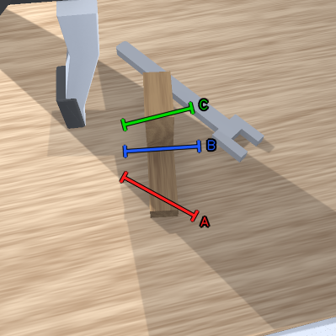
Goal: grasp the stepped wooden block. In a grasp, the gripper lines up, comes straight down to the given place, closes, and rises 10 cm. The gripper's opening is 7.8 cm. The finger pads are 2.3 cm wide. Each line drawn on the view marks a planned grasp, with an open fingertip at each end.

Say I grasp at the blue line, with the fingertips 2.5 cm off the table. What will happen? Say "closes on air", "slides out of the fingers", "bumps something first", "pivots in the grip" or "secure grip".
secure grip
